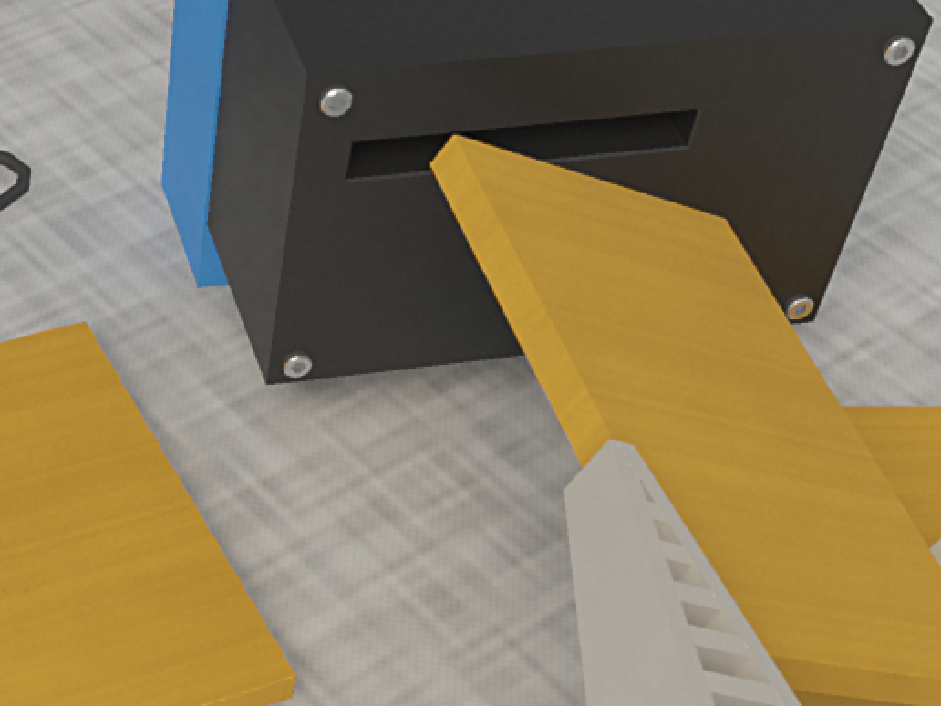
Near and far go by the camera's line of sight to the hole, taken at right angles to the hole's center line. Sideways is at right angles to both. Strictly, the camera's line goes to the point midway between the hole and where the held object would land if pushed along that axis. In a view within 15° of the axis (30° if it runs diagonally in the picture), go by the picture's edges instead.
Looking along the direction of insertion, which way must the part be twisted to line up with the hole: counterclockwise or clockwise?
counterclockwise
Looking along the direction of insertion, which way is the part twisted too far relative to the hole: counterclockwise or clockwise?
clockwise
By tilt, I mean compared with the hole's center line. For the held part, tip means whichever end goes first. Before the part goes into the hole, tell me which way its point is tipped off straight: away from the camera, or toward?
Toward
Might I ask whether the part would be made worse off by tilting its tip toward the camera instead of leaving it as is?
Yes
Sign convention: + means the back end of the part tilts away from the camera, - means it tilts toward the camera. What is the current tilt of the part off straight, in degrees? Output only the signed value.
+6
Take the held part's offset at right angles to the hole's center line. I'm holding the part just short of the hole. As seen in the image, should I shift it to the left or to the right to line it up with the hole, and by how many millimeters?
To the left, 4.7 mm
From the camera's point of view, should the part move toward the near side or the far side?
Toward the far side.
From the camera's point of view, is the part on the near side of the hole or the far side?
The near side.
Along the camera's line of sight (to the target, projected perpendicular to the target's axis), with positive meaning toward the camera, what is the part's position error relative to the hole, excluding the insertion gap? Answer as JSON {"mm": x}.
{"mm": 7.5}
